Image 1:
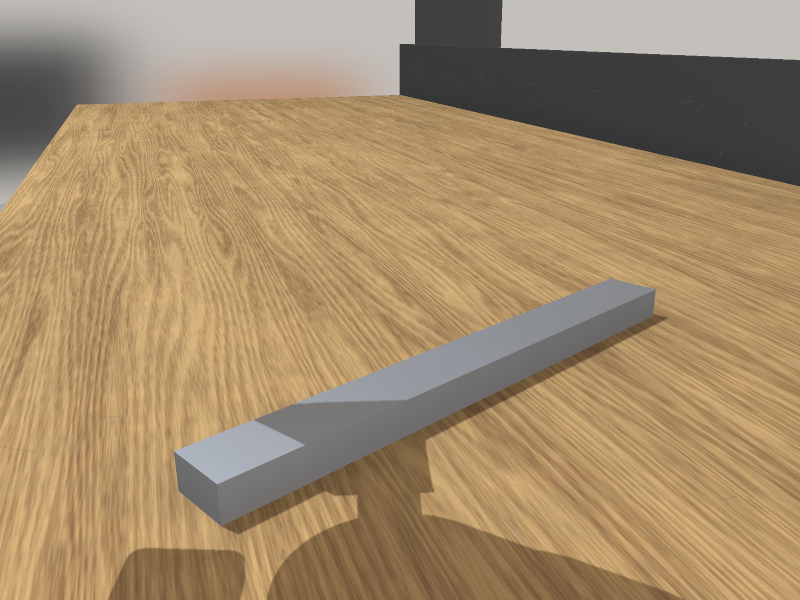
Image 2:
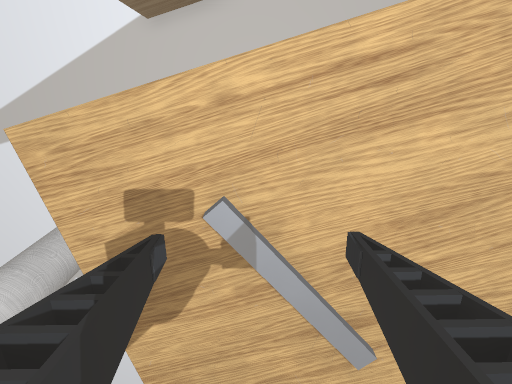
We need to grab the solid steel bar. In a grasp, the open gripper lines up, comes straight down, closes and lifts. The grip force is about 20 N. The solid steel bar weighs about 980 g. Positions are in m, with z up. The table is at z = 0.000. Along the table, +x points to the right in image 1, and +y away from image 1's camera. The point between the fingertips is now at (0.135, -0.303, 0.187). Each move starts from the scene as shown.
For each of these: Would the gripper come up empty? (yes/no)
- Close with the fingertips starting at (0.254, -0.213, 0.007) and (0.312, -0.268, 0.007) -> no
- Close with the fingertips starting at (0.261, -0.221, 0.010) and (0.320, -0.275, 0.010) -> no
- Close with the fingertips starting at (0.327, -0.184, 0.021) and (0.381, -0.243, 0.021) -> yes
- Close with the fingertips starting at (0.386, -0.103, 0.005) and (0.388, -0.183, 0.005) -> yes
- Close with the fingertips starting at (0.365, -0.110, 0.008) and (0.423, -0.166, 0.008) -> yes
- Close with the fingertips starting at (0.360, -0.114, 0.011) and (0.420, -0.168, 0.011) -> yes
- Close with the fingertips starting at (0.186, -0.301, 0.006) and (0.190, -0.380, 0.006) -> yes
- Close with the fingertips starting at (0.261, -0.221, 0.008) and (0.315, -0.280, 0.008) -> no
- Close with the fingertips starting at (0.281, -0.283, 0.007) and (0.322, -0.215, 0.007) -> yes
